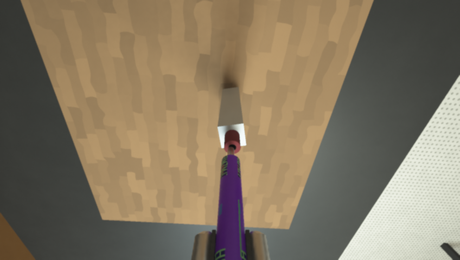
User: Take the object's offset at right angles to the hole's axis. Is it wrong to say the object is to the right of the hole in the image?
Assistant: Yes
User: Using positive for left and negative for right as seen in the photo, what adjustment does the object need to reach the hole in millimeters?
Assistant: -1.3 mm
